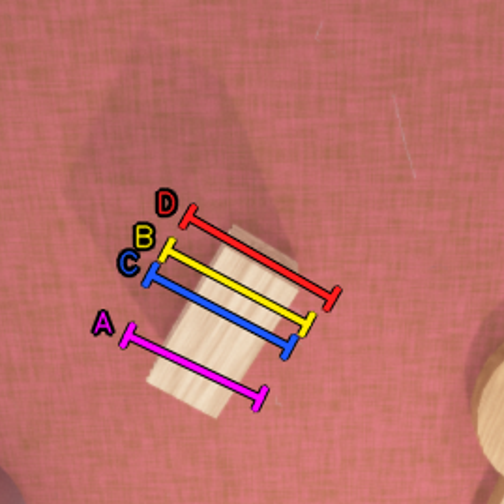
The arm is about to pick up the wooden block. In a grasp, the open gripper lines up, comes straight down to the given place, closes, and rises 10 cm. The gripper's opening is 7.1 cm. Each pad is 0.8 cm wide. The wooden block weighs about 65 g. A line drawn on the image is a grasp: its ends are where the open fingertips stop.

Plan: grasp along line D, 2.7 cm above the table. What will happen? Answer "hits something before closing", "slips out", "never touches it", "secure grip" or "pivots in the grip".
secure grip
